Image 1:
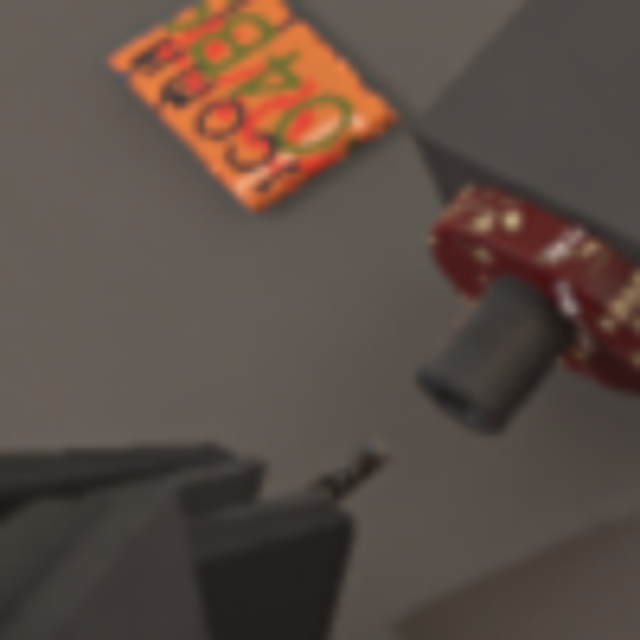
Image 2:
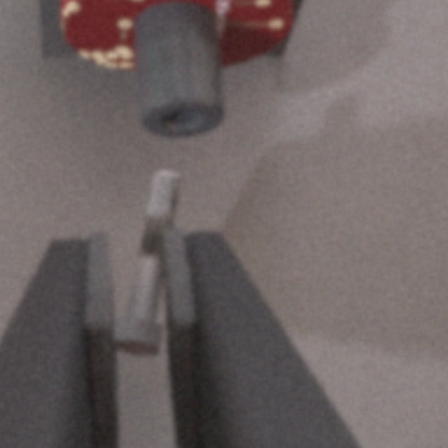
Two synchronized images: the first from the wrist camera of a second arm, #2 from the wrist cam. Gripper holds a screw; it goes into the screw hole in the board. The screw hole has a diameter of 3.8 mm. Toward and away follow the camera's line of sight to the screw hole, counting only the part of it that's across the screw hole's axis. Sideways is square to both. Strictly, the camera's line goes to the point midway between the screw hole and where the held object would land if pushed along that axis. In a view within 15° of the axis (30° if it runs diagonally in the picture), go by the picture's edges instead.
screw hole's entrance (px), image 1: (456, 405)
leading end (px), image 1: (381, 448)
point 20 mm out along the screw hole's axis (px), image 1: (315, 576)
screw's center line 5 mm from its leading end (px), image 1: (336, 484)
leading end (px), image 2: (169, 176)
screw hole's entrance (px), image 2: (182, 120)
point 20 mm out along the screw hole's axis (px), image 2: (194, 296)
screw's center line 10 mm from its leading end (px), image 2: (151, 265)
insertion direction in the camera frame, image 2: [-0.07, -0.92, 0.38]
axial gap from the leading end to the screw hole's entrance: 0.0075 m
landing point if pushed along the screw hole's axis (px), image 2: (165, 113)
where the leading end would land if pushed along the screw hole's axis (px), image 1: (433, 386)
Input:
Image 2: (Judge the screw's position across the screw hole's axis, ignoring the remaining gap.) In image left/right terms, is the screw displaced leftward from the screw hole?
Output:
Yes
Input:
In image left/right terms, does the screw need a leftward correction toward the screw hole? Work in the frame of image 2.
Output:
No
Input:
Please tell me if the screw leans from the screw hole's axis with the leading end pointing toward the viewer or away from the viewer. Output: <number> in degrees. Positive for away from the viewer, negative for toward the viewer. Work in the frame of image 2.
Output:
1
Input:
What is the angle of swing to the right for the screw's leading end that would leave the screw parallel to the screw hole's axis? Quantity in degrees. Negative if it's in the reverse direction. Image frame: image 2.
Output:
-14
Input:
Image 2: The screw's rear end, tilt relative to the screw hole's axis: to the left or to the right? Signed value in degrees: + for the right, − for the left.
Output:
-14
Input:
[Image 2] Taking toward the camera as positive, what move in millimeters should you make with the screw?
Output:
-2.1 mm
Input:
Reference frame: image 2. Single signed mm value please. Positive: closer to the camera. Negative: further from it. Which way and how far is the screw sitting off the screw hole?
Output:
2.1
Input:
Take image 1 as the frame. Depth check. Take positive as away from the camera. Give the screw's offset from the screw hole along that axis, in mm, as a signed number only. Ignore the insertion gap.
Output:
-0.6
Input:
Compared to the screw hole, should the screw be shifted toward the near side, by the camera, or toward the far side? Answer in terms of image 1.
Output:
Toward the far side, 0.6 mm.
